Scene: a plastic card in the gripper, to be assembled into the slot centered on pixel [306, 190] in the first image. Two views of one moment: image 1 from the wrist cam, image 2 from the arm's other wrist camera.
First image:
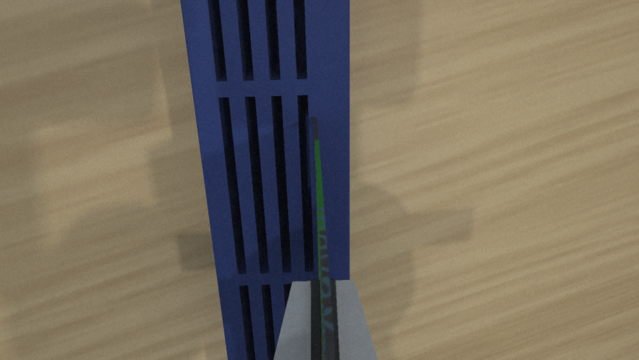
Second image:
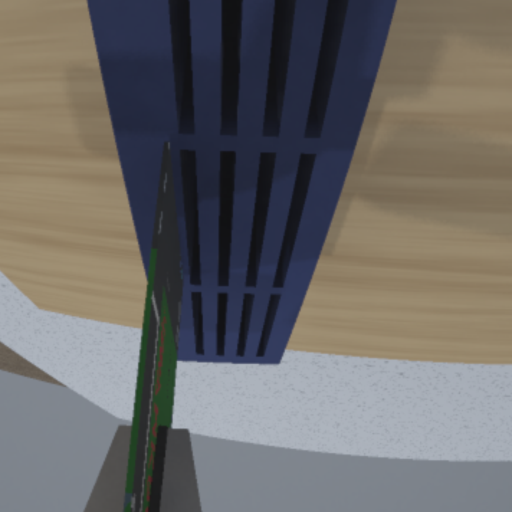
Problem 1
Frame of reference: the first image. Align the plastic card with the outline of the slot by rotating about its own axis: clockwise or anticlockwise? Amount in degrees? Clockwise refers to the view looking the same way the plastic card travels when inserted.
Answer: 0 degrees
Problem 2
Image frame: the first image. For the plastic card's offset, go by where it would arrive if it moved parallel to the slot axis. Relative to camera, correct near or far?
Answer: Near
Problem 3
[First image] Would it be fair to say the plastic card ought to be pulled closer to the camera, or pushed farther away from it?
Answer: pulled
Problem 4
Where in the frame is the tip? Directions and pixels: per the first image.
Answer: [318, 206]
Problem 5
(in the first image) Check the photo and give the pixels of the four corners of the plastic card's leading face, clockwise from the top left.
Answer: [313, 122], [317, 121], [321, 280], [318, 280]
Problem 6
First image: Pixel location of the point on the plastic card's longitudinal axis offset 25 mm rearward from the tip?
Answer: [320, 252]
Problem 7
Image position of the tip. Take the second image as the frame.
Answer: [175, 223]
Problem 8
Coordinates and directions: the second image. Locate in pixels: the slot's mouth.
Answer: [192, 231]
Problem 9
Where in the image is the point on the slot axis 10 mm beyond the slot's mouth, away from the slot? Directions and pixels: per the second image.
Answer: [189, 272]
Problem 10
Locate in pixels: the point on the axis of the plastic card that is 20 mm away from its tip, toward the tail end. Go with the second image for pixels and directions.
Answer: [167, 313]
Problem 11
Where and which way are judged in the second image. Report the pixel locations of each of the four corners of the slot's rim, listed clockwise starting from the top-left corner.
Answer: [179, 149], [195, 150], [201, 285], [190, 284]
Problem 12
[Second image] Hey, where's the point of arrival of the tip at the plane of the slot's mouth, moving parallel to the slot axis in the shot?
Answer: [176, 218]
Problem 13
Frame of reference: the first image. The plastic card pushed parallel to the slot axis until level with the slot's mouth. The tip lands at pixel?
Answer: [317, 205]
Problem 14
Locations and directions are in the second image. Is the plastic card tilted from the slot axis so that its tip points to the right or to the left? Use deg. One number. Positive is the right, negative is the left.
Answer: 0
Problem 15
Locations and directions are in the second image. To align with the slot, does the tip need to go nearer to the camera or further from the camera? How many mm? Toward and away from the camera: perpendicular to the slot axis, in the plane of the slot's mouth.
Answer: 4.5 mm further
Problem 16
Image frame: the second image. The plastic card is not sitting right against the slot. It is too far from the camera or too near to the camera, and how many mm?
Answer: Too near to the camera, by 4.5 mm.
